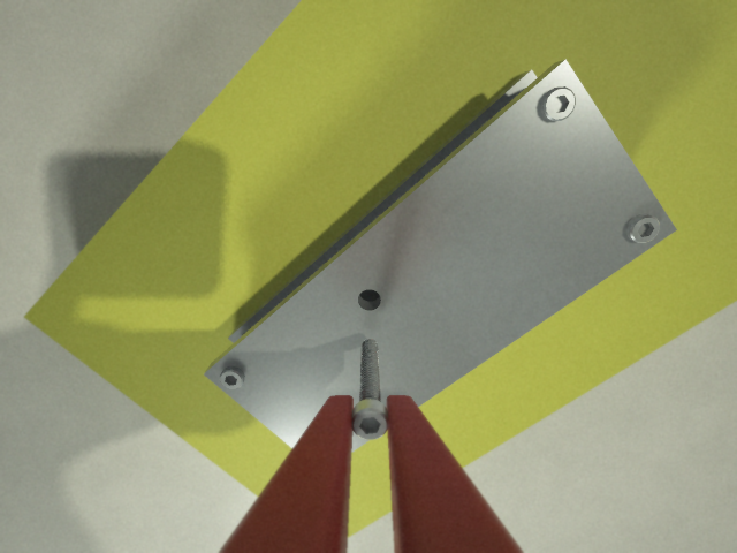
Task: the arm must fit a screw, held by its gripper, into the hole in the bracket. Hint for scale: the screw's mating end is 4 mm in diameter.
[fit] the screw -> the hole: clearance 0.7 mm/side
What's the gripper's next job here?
Swing the screw's back end 5 deg away from the viewer, pivoting on its tip. Shift the screw 0.6 mm to the left and 9.3 mm toward the viewer. Then push it straight in.

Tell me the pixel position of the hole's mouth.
(369, 300)

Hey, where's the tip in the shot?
(369, 345)

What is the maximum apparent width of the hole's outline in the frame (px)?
23 px

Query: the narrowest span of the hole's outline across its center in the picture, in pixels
21 px

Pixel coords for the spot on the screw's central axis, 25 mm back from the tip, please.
(370, 409)

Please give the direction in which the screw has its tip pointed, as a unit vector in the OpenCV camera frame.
[0.01, -0.29, 0.96]

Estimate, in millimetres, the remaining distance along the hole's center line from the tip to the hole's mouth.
5.1 mm

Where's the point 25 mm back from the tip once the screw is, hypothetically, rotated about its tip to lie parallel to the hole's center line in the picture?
(366, 418)

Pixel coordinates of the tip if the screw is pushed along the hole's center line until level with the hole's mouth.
(370, 335)

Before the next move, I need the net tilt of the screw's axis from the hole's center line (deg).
5 deg
